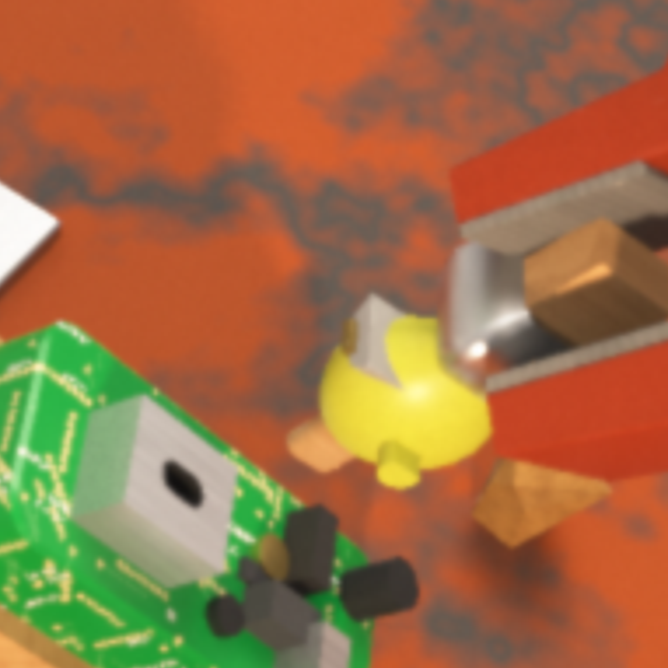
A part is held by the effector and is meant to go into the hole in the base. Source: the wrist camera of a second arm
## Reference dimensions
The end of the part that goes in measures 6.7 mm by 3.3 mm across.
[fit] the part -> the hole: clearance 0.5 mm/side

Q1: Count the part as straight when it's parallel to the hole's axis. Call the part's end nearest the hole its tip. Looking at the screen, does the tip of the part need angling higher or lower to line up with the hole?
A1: Higher
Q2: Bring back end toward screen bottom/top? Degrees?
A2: Toward screen bottom, 9.9°
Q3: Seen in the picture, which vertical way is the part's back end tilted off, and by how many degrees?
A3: Up, 9.9°
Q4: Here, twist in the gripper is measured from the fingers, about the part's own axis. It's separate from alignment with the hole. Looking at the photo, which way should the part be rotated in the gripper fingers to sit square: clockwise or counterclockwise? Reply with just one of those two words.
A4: counterclockwise
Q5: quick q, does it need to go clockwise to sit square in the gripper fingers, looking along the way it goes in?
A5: no
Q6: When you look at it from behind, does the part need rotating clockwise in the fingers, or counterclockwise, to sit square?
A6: counterclockwise
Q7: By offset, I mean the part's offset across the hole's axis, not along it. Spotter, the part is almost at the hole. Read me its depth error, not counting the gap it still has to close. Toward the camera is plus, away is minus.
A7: +1.4 mm
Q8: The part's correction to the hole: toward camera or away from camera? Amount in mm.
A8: Away from camera, 1.4 mm.
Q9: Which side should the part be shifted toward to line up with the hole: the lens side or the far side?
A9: the far side
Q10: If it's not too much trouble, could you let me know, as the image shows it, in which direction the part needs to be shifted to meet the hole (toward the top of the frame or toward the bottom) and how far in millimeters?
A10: Toward the top of the frame, 0.6 mm
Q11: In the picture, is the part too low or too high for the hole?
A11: It's too low in the picture.
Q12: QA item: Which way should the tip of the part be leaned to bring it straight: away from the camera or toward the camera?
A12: The tip should be leaned 5.6° toward the camera.
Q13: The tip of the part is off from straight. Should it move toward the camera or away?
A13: toward
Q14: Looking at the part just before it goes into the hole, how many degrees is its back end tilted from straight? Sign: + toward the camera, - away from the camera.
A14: +5.6°
